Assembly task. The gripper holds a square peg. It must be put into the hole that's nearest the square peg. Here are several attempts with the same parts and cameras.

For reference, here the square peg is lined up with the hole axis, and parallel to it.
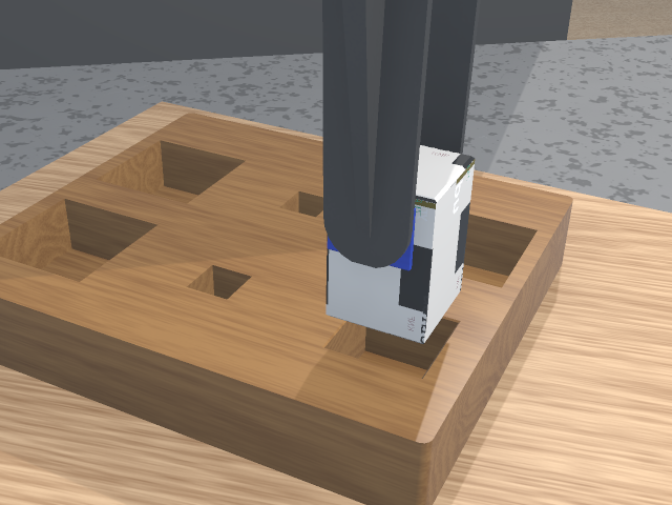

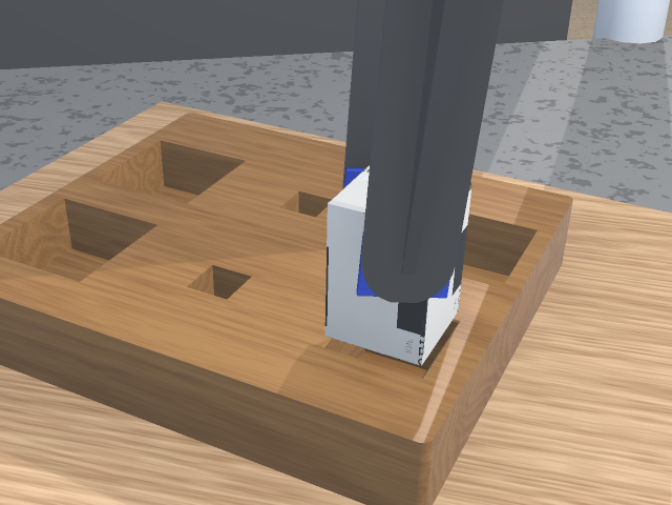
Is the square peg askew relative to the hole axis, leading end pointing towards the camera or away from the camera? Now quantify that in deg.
0°
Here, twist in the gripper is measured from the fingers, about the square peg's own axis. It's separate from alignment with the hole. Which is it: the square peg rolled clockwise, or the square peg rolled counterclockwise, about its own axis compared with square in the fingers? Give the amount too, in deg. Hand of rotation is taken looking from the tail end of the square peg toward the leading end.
32° clockwise
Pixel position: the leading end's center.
[392, 325]
